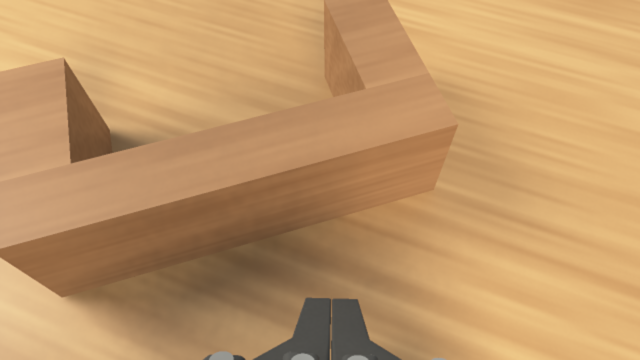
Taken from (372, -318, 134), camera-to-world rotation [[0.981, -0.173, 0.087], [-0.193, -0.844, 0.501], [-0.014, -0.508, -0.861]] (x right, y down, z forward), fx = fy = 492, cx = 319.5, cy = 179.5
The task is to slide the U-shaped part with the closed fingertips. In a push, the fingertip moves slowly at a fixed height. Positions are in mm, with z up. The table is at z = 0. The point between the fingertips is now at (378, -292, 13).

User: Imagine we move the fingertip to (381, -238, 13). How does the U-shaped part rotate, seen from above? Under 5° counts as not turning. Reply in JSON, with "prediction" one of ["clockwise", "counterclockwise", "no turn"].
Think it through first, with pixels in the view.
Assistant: The push goes from (330, 338) to (303, 156).
In the view, it goes mostly up.
The center of mass is at (234, 155). Projected to the push's height, it's at (236, 162).
The push's line passes right of the center of mass.
Pushing up, right of the center of mass, turns it counterclockwise.
Answer: {"prediction": "counterclockwise"}
